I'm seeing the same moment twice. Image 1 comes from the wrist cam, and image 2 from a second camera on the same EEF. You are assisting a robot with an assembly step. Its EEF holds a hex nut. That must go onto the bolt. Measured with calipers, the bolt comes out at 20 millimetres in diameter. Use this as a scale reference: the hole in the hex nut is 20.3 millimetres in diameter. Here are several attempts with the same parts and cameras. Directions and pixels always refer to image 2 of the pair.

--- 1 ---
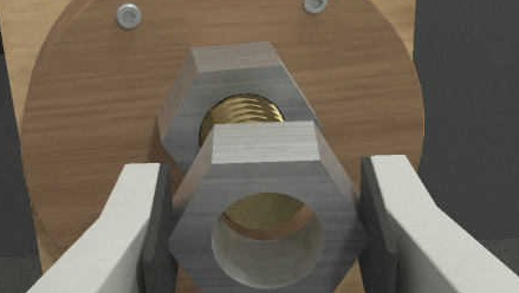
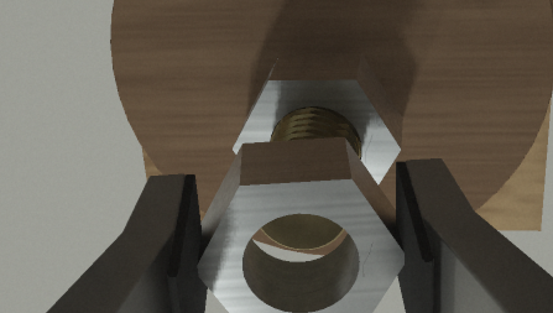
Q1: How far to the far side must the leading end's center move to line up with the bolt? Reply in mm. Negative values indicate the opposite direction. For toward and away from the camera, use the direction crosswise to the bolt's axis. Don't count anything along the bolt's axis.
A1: 0.0
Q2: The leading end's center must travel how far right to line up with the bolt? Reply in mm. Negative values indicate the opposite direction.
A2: 0.0
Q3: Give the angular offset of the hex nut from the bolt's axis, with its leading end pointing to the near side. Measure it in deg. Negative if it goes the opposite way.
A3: -2
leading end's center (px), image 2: (298, 216)

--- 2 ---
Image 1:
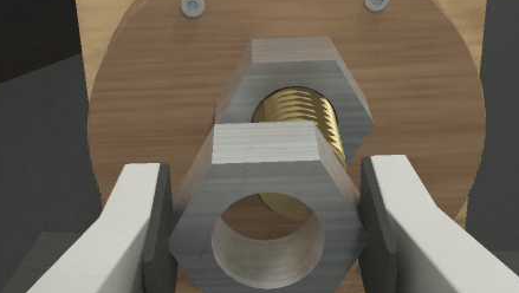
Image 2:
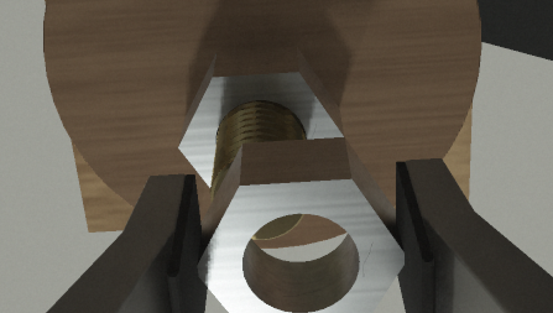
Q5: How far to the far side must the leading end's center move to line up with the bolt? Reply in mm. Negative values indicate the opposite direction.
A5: 0.0
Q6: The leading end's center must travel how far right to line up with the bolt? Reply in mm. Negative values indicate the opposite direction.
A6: -7.4
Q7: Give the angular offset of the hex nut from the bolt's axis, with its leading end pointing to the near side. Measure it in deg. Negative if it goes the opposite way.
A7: 0
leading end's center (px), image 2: (298, 216)

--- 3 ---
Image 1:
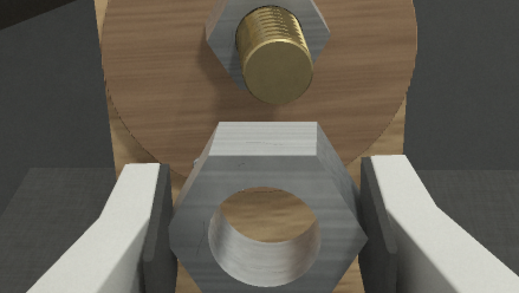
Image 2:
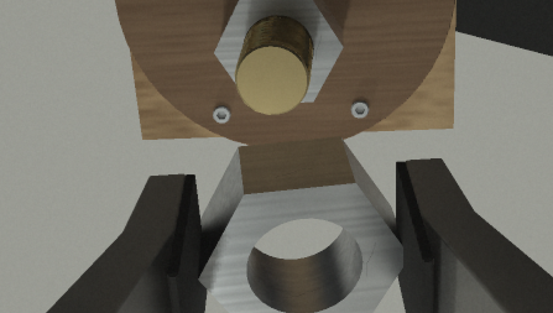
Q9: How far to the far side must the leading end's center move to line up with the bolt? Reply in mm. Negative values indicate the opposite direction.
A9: -1.4
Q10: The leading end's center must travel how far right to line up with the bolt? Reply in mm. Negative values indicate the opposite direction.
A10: -9.3
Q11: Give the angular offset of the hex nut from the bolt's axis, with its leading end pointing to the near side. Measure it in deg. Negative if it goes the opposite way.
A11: 4
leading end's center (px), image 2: (294, 215)
